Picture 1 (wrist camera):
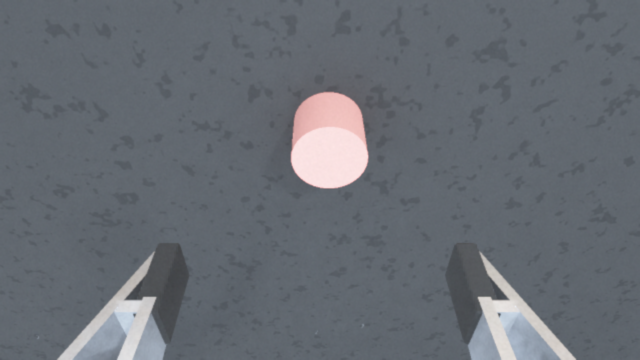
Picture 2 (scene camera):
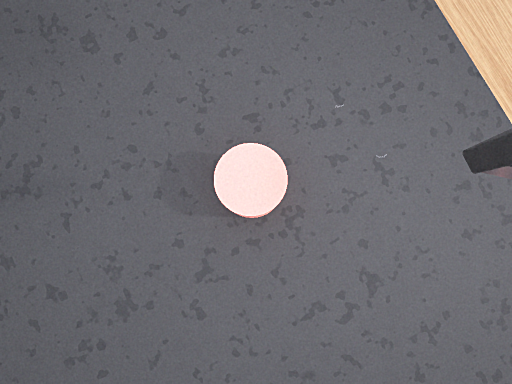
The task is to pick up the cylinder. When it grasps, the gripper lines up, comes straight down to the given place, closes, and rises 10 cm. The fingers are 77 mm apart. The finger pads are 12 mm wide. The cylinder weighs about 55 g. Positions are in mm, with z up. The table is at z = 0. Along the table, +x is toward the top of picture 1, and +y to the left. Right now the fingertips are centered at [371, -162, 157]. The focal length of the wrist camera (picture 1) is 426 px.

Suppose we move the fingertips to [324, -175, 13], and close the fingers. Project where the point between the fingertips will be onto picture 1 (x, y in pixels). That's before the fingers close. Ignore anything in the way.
[337, 126]

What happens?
It's held firmly, and lifts cleanly.
